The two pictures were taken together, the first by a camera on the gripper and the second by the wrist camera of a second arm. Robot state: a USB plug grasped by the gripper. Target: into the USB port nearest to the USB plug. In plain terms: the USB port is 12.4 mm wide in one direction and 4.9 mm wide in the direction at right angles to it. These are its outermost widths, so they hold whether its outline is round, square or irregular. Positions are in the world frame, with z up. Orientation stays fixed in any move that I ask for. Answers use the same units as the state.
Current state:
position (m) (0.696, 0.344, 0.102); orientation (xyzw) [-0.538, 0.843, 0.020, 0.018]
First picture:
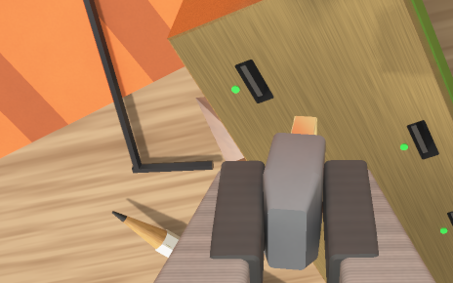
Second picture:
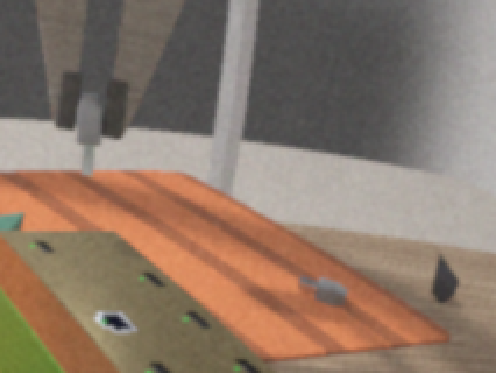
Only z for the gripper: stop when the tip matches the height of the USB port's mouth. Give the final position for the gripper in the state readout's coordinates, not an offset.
(0.696, 0.344, 0.072)
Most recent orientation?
[-0.538, 0.843, 0.020, 0.018]
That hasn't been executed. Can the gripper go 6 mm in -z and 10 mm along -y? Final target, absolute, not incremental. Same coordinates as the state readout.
(0.696, 0.334, 0.096)
